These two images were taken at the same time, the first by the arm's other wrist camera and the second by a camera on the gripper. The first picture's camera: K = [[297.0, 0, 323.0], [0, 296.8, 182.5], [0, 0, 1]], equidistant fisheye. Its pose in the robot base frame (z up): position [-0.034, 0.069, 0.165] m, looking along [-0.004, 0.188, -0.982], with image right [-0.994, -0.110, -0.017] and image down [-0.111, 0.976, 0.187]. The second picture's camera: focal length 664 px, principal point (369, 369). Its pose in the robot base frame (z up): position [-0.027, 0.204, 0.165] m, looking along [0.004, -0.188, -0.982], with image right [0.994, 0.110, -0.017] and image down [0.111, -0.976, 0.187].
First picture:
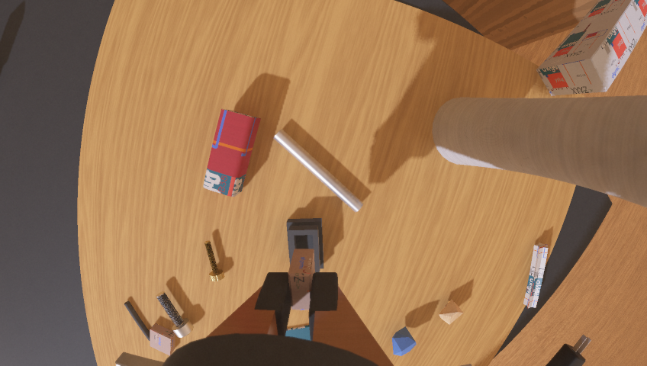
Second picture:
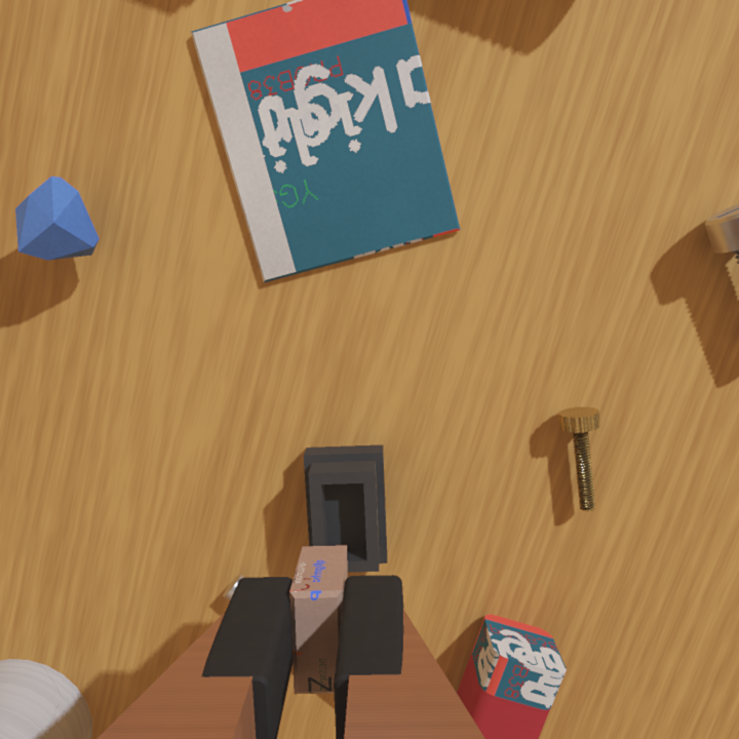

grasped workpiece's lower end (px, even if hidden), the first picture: (305, 265)
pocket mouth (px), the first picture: (304, 251)
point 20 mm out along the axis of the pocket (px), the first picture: (301, 268)
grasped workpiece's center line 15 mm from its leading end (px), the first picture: (302, 283)
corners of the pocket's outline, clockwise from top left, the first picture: (293, 235), (312, 234), (314, 267), (296, 267)
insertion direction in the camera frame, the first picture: [0.02, -0.19, 0.98]
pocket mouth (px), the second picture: (344, 523)
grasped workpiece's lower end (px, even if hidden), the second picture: (326, 588)
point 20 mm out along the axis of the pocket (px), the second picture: (339, 562)
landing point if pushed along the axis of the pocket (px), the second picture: (334, 537)
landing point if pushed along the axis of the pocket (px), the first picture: (308, 245)
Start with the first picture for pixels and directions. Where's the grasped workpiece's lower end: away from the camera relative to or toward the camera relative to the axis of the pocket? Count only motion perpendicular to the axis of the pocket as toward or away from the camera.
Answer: toward
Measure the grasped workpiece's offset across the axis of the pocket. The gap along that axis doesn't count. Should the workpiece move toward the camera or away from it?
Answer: away
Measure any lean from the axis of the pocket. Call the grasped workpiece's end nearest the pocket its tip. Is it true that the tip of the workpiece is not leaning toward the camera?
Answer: No
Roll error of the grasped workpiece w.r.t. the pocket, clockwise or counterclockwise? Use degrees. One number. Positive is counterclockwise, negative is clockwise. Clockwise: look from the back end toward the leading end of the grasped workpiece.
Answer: -1
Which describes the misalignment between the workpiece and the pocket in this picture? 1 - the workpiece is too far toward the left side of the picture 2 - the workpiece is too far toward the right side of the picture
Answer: 2
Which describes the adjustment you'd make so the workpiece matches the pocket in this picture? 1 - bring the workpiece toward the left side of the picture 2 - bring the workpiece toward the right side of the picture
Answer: 1
